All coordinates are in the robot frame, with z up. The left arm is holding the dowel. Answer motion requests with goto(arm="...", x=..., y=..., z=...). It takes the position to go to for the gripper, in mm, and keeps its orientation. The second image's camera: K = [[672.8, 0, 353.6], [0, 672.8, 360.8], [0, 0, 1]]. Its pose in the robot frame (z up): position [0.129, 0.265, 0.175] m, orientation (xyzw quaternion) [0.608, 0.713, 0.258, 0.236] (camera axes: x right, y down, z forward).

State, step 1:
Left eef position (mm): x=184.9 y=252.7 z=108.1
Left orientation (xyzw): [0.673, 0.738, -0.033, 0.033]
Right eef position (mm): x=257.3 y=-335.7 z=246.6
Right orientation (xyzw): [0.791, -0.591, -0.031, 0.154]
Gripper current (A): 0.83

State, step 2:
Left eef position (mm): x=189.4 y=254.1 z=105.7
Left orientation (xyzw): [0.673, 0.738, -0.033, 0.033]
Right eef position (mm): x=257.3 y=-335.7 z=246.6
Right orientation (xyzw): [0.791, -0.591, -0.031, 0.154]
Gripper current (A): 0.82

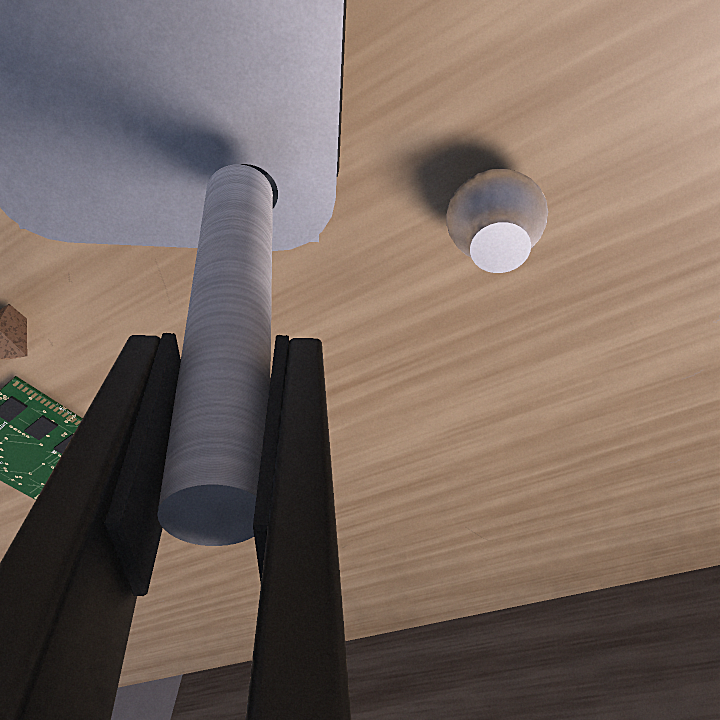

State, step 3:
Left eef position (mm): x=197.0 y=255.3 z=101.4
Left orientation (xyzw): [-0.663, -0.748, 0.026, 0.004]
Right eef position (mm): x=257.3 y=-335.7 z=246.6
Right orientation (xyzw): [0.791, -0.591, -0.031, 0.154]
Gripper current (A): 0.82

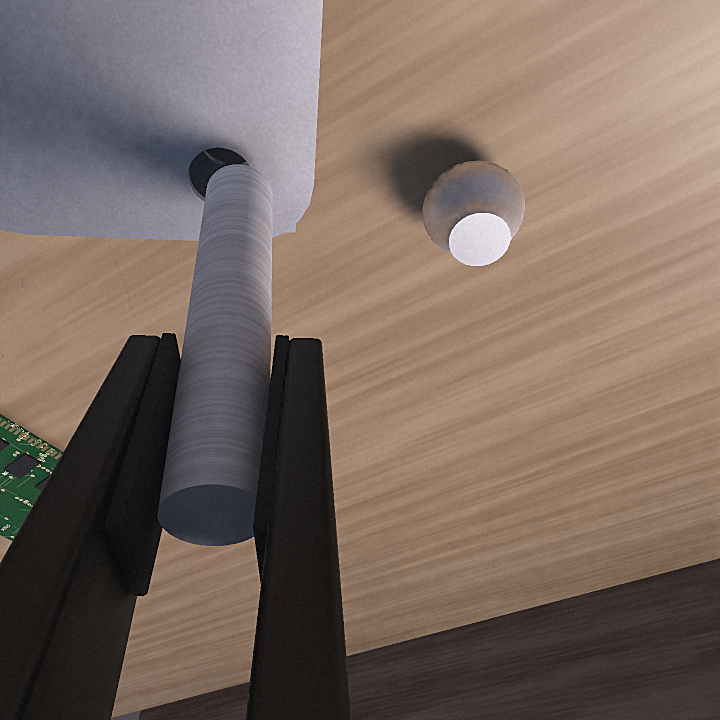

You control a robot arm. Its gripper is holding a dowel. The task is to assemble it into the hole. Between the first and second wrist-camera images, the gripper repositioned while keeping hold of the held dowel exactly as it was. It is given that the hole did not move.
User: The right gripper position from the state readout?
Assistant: x=257.3 y=-335.7 z=246.6
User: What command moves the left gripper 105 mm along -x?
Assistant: goto(arm="left", x=92.0, y=255.3, z=101.4)
